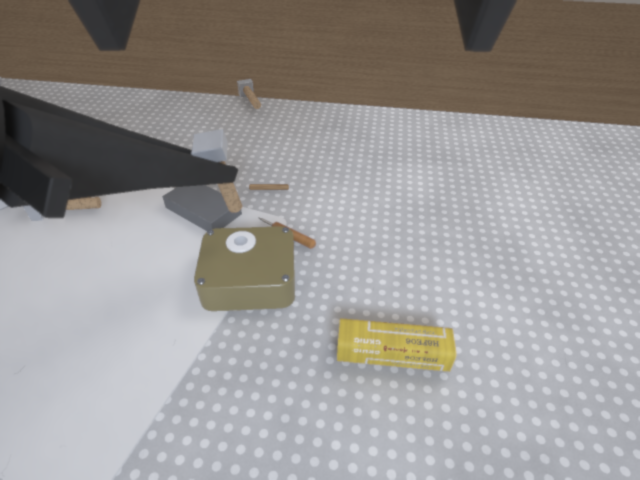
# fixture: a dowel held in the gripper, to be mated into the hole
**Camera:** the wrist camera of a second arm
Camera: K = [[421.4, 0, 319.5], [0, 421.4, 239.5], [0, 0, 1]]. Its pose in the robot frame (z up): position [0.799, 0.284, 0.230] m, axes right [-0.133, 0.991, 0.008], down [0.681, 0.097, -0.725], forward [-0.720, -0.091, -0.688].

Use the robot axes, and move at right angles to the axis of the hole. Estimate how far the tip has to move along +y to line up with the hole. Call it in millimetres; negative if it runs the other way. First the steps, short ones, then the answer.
Move right ≈ -0.2 mm, along [-0.37, 0.93, 0.00]
Move to the far side ≈ 0.0 mm, along [-0.93, -0.37, 0.00]
y: -0.2 × 0.93 + 0.0 × -0.37 = -0.2 mm
=> -0.2
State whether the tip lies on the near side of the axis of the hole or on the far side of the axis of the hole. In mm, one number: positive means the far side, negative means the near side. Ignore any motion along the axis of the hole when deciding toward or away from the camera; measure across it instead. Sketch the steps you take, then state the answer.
Tip at x=235, y=207, hole at x=240, y=240
Gap along the axis ≈ 30.2 mm
Pushed straight in, it lands at x=241, y=240
Its miss has a component of 0.0 px to the far side
Scale that way ≈ 0.97 px/mm
Offset = 0.0 / 0.97 = 0.0 mm
=> 0.0
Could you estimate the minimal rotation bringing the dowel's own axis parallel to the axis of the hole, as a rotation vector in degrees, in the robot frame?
[-7, -9, 0]
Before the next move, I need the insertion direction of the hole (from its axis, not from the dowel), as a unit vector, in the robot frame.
[0.00, 0.00, -1.00]
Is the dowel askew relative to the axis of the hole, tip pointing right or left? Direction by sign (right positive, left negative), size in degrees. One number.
+10
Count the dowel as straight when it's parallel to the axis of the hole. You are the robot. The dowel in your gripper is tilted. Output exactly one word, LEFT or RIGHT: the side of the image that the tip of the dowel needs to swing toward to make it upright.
LEFT
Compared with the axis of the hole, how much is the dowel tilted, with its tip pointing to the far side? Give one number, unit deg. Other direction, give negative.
+6
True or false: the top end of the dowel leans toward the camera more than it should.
True
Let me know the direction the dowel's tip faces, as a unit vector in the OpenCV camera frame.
[0.13, 0.61, 0.78]
